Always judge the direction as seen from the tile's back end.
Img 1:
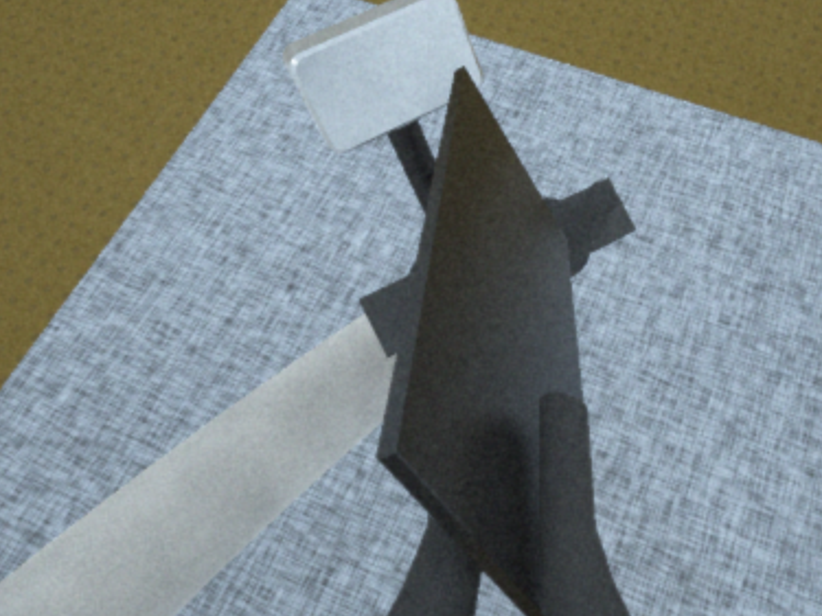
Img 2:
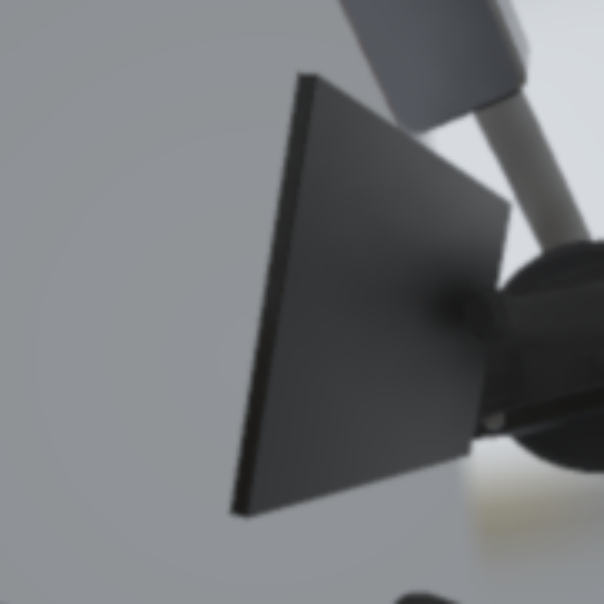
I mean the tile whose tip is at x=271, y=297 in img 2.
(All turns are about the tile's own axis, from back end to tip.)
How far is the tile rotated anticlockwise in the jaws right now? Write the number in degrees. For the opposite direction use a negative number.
25

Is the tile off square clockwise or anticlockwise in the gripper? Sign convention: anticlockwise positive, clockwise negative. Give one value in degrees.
25
